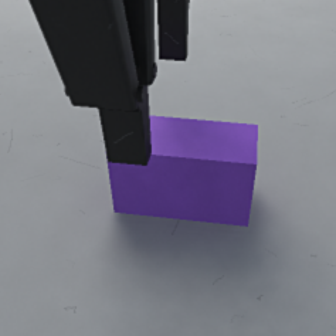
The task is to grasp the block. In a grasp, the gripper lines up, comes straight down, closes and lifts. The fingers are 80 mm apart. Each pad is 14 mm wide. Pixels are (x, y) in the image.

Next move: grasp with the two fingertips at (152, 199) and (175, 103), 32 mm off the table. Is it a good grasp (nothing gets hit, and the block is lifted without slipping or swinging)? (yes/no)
yes
